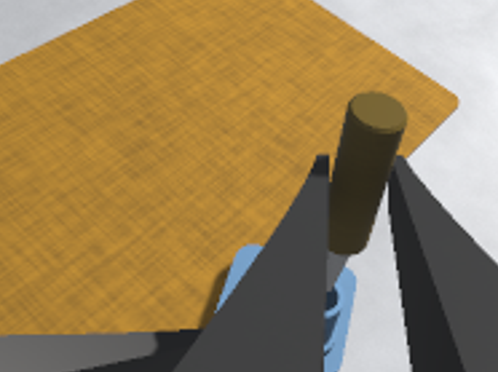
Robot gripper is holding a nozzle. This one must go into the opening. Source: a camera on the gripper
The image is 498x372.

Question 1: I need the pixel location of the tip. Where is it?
(328, 289)

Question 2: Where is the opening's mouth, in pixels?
(323, 296)

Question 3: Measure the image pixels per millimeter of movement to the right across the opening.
2.6

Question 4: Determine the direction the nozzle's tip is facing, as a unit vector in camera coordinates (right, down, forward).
[-0.18, 0.72, 0.67]

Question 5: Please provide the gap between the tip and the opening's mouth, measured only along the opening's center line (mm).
6.3 mm

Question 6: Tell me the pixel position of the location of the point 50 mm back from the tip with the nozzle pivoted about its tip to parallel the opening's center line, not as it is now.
(350, 220)

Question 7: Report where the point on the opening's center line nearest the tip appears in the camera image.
(325, 289)

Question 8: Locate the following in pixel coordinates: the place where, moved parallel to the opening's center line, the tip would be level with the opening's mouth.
(326, 296)

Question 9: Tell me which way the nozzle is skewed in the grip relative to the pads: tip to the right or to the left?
Left

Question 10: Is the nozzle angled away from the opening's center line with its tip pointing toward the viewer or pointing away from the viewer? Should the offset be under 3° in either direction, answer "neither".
Toward

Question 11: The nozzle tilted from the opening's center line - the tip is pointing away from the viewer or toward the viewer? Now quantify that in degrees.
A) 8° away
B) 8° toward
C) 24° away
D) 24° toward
B
